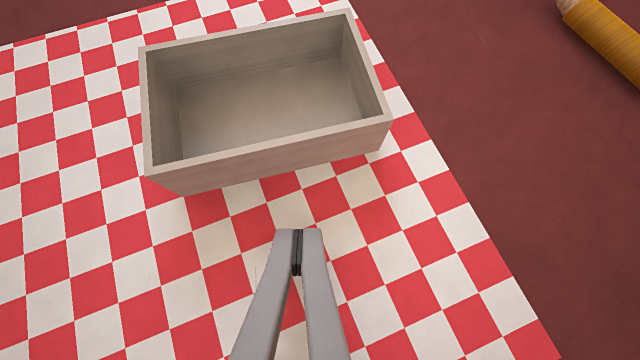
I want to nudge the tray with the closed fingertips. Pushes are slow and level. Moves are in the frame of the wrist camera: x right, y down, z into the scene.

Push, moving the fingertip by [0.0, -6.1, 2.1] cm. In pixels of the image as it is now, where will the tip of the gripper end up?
[301, 124]

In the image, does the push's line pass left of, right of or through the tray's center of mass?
Right of it

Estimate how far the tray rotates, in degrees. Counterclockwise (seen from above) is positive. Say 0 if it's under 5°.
10
